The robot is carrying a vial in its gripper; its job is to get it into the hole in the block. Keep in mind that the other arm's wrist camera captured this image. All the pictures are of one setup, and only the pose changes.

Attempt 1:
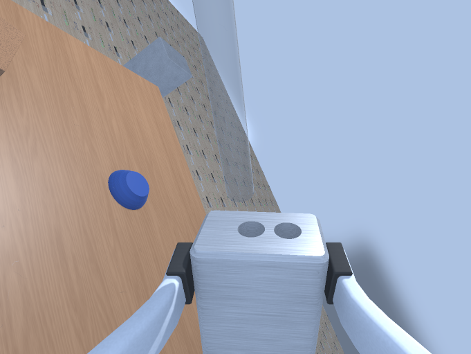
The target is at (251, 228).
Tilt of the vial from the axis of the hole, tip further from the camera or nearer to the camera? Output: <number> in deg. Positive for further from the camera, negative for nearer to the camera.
9

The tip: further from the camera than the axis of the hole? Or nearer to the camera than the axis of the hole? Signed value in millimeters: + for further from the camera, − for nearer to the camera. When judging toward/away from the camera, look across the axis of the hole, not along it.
-1.6

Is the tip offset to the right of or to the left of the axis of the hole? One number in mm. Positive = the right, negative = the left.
-4.2

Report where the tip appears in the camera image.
(240, 194)

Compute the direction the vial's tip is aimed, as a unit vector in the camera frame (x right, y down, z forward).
[0.08, 0.84, 0.54]

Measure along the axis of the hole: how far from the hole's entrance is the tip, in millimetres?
17.8 mm

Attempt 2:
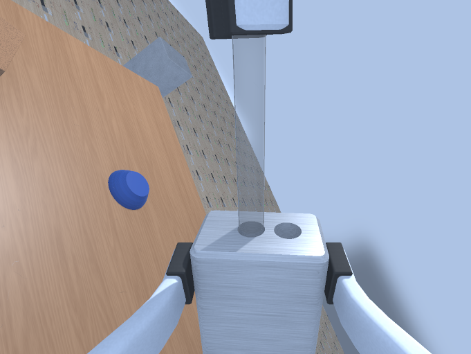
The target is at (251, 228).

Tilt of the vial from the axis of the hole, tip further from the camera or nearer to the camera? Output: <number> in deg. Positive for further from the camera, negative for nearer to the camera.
-1

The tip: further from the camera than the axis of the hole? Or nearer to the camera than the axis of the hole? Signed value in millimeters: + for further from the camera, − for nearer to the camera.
0.4

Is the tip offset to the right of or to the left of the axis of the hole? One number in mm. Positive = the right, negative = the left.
0.1

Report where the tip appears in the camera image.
(251, 227)

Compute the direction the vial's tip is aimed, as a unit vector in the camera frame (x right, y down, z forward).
[0.00, 0.92, 0.40]

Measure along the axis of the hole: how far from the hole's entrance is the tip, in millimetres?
0.7 mm

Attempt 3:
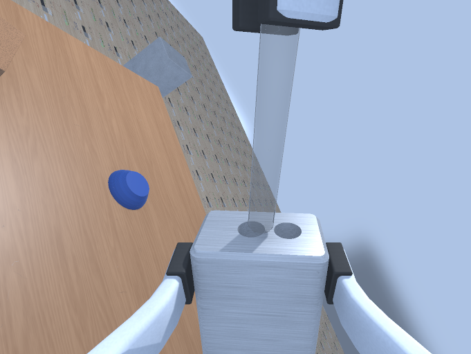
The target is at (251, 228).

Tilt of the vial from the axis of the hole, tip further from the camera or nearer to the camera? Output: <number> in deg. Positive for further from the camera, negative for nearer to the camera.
9

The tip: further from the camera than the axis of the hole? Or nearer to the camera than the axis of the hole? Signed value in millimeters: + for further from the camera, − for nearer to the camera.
-0.8

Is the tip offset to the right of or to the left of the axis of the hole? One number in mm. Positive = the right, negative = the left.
4.0

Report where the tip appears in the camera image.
(260, 225)

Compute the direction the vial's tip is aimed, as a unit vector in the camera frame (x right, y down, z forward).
[-0.07, 0.83, 0.55]

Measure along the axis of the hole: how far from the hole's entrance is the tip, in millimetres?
2.4 mm

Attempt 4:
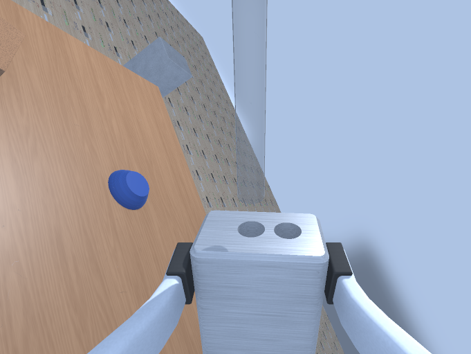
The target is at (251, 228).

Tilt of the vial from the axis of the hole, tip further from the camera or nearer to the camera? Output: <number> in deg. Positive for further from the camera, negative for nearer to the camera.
0

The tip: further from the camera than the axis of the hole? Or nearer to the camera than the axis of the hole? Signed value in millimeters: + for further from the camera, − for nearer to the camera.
0.0

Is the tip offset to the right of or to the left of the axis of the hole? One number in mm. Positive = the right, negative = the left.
0.0

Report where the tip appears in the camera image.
(251, 198)

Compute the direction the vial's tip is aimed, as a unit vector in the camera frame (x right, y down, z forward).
[-0.01, 0.91, 0.41]

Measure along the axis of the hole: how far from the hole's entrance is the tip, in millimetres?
15.3 mm

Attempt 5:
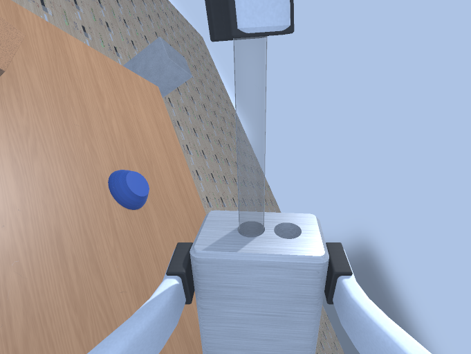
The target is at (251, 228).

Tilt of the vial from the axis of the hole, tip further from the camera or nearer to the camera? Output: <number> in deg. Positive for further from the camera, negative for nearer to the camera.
0

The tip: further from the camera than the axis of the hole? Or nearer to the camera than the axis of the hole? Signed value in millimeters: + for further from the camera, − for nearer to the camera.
0.1

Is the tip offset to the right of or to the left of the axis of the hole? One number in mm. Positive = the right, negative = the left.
0.1

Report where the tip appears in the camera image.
(251, 228)

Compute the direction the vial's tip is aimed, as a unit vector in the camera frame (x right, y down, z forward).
[-0.01, 0.91, 0.41]

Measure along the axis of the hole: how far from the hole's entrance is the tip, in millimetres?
0.2 mm

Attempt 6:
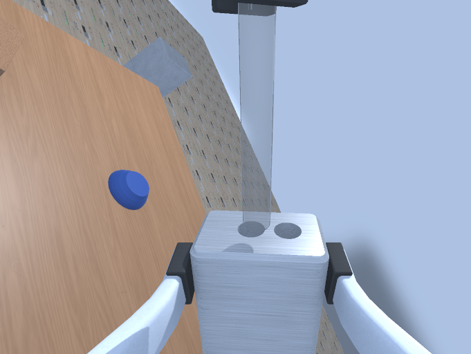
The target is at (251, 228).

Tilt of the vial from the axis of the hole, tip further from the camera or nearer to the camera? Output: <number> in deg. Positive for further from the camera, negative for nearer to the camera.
0

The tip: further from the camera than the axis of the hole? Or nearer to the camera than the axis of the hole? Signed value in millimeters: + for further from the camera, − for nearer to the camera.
-7.2

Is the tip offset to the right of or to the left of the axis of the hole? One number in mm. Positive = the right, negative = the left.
2.2

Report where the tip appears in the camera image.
(256, 224)

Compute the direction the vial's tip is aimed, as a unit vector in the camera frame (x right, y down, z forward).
[-0.01, 0.91, 0.41]

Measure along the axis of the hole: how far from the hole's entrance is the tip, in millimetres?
7.1 mm

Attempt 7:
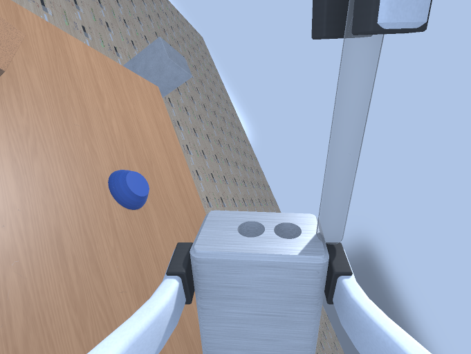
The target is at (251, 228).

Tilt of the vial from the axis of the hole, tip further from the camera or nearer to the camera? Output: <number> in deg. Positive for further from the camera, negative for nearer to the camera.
2

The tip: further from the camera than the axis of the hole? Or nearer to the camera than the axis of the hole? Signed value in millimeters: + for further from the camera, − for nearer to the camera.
-0.9

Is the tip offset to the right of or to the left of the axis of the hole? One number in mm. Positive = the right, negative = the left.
33.1

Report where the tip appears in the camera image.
(329, 236)

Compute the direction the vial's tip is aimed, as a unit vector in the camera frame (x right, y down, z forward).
[-0.02, 0.90, 0.45]

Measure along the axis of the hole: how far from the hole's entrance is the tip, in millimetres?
0.4 mm

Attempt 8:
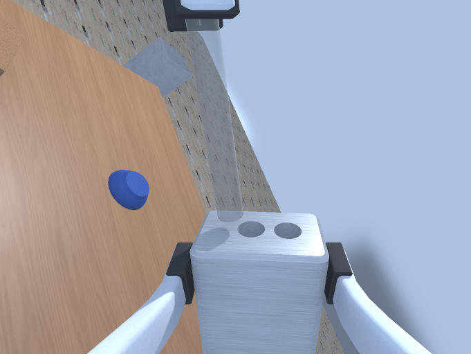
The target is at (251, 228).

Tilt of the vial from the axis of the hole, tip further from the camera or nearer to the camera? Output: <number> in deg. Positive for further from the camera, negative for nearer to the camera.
-5

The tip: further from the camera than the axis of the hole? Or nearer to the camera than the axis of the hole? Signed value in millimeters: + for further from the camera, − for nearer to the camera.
1.9

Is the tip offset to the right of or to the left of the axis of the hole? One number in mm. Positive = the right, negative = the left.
-8.7

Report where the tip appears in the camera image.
(230, 216)

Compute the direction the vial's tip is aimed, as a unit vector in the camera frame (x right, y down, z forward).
[0.09, 0.94, 0.34]

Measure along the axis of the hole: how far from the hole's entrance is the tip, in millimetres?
5.4 mm
